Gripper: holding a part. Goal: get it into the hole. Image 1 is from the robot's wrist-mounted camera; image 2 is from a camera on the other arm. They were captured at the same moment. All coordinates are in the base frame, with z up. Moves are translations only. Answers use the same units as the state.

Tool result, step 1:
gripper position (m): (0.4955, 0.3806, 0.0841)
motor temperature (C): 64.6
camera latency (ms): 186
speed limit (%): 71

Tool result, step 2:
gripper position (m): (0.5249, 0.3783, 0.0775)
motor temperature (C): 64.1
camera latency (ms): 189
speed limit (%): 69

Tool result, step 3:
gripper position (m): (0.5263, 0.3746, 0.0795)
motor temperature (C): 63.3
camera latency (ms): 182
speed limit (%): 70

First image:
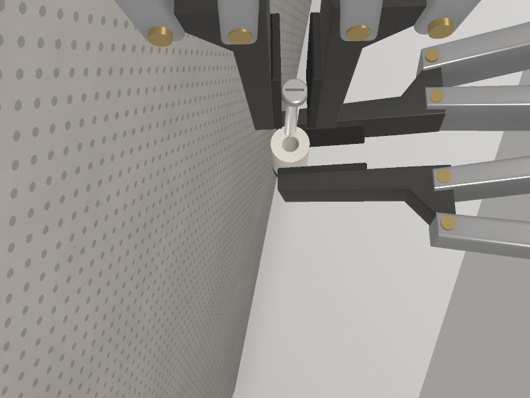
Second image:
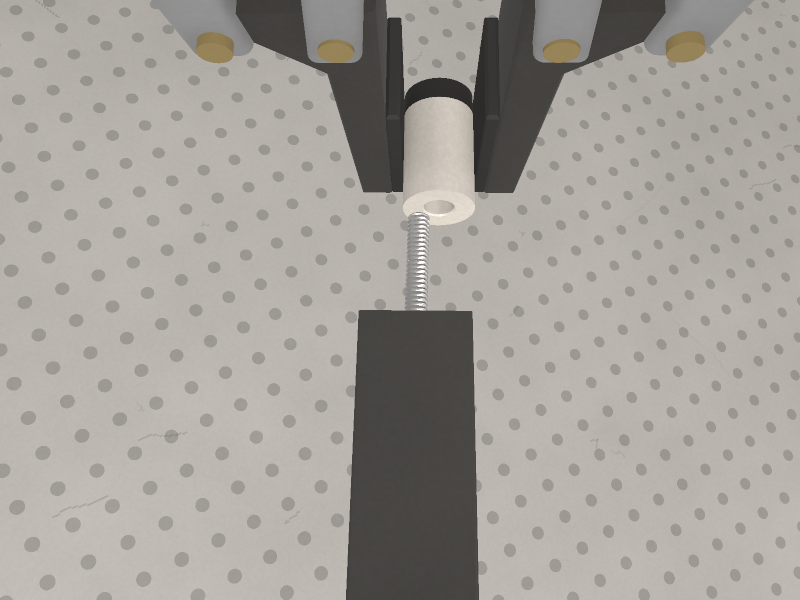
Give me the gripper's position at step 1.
(0.4955, 0.3806, 0.0841)
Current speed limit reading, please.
70%
